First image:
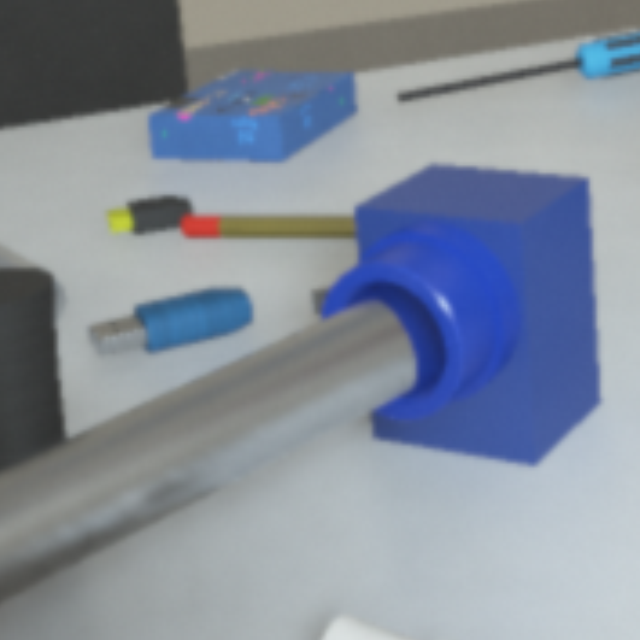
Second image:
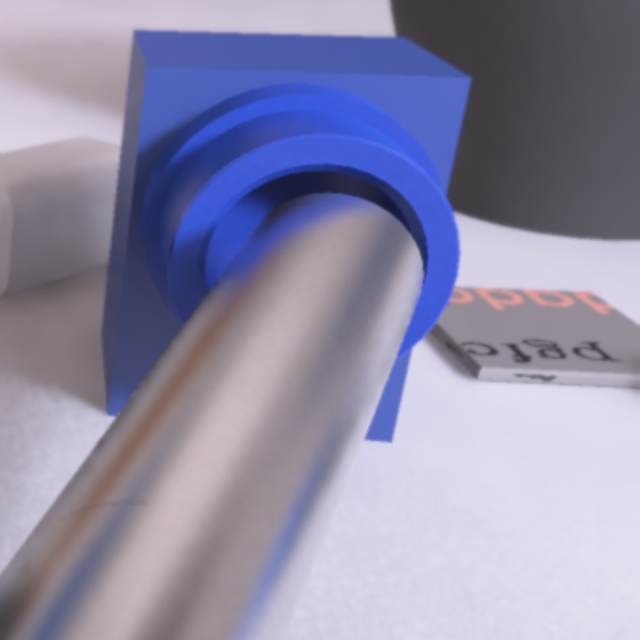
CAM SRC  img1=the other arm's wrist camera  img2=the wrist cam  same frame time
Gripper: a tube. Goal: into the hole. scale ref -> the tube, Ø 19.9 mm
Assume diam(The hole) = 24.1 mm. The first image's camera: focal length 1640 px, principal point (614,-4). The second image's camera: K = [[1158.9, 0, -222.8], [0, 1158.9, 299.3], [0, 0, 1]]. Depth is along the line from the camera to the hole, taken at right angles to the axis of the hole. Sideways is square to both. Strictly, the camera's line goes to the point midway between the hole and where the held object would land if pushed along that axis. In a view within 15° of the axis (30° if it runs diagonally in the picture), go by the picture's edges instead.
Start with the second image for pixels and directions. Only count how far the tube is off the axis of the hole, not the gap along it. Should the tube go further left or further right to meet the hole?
left
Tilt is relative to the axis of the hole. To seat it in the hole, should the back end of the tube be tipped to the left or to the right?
right
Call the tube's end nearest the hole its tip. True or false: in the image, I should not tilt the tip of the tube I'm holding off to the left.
False
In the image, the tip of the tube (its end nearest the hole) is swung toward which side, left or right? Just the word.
right
